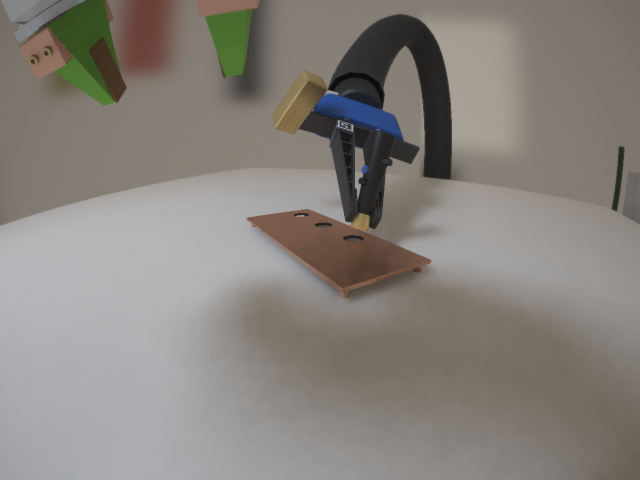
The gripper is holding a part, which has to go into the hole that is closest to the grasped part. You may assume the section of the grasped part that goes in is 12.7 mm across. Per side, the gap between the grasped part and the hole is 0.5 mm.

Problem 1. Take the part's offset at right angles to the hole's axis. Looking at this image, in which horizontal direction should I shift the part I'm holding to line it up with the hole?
To the left.
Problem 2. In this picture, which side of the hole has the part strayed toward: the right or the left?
It has strayed toward the right.
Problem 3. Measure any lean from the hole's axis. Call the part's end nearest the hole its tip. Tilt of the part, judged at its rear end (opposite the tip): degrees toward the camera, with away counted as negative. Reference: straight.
-13°
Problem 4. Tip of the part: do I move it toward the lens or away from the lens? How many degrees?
Away from the lens, 13°
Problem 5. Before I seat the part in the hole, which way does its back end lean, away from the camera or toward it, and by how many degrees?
Away from the camera, by 13 degrees.
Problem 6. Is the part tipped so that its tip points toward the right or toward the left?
Its tip points toward the left.
